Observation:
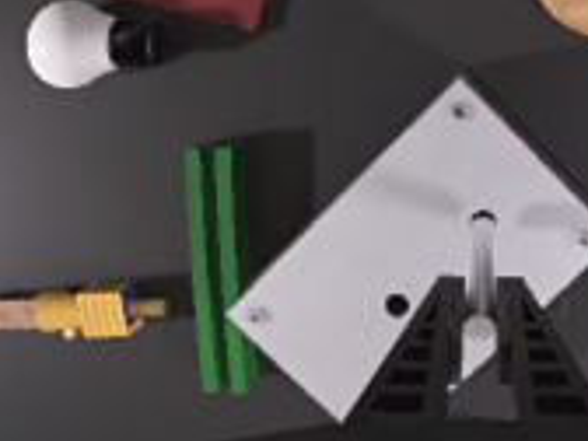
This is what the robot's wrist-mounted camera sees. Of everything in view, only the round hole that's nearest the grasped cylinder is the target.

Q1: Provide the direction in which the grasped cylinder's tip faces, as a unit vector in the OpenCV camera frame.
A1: [0.03, -0.44, 0.90]

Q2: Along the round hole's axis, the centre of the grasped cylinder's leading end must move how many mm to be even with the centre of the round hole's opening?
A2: Unclear from nearly end-on: probably 0 to 19 mm. A look from the side would settle it.

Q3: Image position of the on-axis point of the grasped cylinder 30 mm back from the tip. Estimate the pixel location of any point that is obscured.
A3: [480, 305]

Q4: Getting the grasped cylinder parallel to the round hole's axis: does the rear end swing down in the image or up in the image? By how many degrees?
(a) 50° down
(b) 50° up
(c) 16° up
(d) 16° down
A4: c

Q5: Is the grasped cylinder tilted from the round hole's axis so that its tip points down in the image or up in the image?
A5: up

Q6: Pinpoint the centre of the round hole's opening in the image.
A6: [483, 223]

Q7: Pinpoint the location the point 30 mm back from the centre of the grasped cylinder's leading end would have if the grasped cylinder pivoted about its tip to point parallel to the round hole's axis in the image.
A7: [483, 264]

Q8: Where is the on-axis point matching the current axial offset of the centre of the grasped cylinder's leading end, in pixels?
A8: [483, 229]

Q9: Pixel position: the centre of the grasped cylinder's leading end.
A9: [483, 229]

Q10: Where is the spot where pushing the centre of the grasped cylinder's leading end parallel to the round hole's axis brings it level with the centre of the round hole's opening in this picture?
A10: [483, 223]

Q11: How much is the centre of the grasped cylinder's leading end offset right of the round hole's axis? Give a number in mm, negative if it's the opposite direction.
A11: 0.1

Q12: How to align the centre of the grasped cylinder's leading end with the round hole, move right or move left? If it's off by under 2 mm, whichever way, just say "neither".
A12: neither
